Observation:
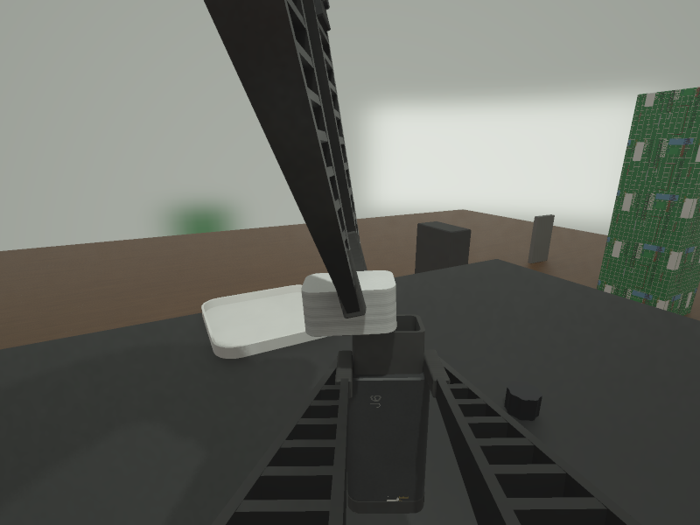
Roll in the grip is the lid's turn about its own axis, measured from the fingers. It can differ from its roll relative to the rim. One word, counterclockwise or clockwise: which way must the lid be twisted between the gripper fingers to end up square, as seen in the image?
clockwise

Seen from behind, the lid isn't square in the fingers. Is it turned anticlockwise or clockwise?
anticlockwise

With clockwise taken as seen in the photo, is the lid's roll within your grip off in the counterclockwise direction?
Yes

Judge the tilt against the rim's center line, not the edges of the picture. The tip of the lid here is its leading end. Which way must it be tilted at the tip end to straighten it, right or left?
left

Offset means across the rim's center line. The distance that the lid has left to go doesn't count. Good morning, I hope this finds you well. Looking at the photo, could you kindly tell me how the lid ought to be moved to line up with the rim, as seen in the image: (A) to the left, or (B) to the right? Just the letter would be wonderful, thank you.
B

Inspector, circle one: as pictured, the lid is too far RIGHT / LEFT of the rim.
Left

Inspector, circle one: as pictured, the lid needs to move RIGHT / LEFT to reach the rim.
Right

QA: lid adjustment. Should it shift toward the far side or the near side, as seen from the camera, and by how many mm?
Far side, 5.4 mm
